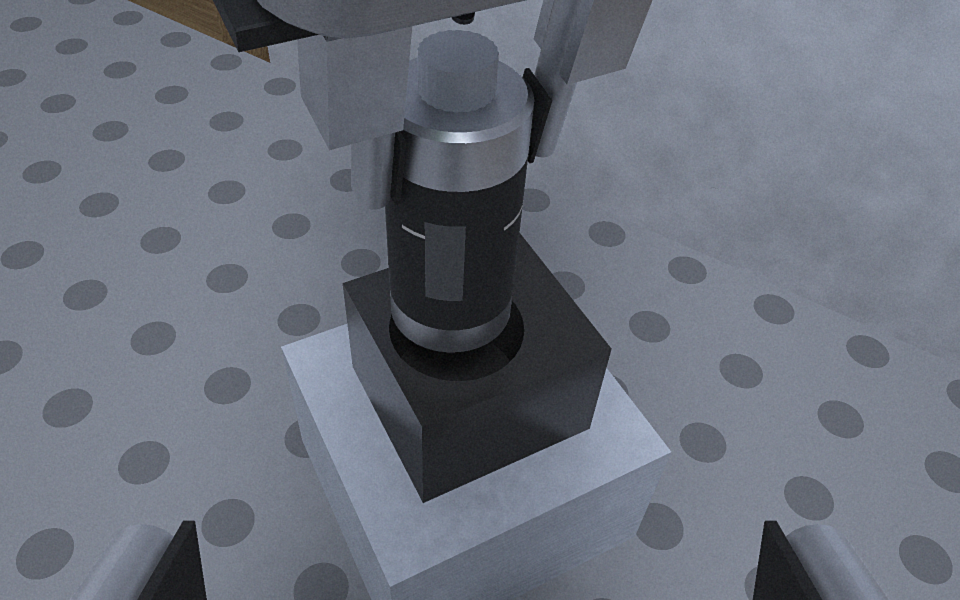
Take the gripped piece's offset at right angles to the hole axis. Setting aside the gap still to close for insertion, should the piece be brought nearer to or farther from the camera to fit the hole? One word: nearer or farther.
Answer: nearer

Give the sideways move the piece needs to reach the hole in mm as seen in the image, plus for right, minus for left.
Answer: +2.4 mm
